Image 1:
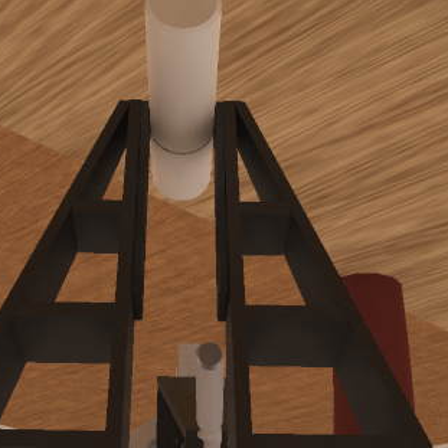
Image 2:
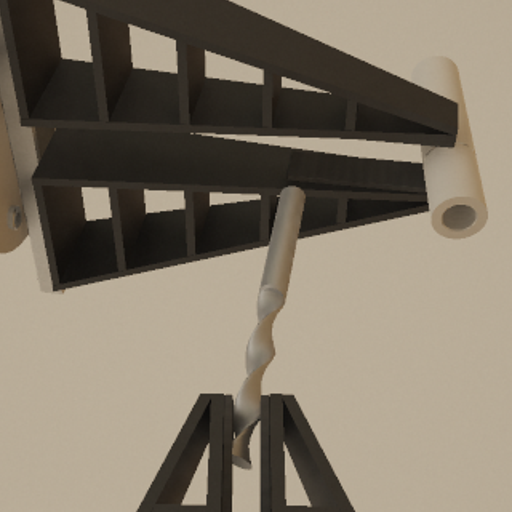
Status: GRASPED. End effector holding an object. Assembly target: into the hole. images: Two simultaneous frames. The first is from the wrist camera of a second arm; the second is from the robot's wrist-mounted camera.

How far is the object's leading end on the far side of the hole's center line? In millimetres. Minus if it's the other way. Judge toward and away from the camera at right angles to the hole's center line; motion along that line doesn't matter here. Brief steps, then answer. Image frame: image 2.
Image 2: leading end at (293, 194), hole at (459, 218)
Image 1: leading end at (209, 354), hole at (181, 173)
Let g be the gap along the axis, d the offset away from image 2's camera, and s the offset to the right in image 2
s ≈ -28.5 mm
In image 2 it looks -9.2 mm out along the axis: 0.66 g + 0.75 d + 0.09 s = -9.2
In image 1 it looks 4.5 mm across the axis (right is positive): -0.99 d + 0.16 s = 4.5
Solving: g = 0.3 mm, d = -9.2 mm
=> -9.2

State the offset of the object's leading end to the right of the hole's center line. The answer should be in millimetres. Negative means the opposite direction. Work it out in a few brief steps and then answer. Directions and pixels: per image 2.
Leading end at (293, 194), hole at (459, 218)
Gap along the axis ≈ 0.4 mm
Pushed straight in, it lands at (293, 193)
Its miss has a component of 163.7 px left
Scale that way ≈ 5.74 px/mm
Offset = 163.7 / 5.74 = 28.5 mm
=> -28.5

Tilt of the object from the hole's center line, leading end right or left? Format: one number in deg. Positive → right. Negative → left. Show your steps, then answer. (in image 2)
Leading end at (293, 194)
50 mm back along its center line: (248, 412)
If it were straight, that would be at (289, 422)
The difference has a component of 39.0 px left
At about 7.17 px/mm, that's 39.0 / 7.17 = 5.4 mm
Its rear end leans asin(5.4 / 50) = 6° that way, so its leading end points right
=> 6

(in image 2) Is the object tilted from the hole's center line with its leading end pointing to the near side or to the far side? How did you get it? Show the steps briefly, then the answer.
Leading end at (293, 194)
50 mm back along its center line: (248, 412)
If it were straight, that would be at (289, 422)
The difference has a component of 10.2 px to the near side
At about 4.56 px/mm, that's 10.2 / 4.56 = 2.2 mm
Its rear end leans asin(2.2 / 50) = 3° that way, so its leading end points to the far side
=> Far side
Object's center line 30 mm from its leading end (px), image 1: (209, 427)
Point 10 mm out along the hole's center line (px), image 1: (181, 200)
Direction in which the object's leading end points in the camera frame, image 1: [-0.03, -0.71, -0.70]
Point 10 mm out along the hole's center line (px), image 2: (465, 256)
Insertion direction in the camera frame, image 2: [0.07, -0.70, 0.71]
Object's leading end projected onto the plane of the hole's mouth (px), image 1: (210, 353)
